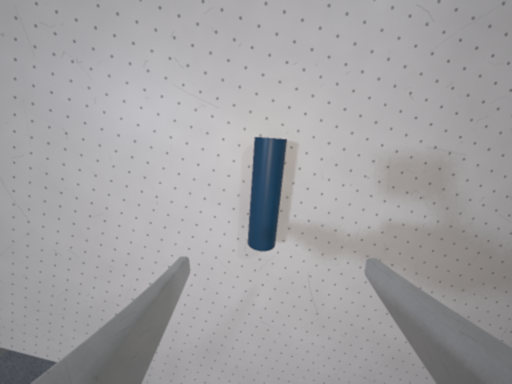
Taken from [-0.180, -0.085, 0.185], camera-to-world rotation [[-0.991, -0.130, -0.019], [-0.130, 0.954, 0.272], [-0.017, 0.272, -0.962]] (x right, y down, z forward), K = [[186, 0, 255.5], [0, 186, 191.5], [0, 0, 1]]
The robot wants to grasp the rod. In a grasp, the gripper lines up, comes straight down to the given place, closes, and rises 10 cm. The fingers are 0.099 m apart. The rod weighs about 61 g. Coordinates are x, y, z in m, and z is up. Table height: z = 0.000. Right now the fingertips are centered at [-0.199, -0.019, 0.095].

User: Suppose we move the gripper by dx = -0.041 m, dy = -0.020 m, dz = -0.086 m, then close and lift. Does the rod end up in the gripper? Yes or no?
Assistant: No
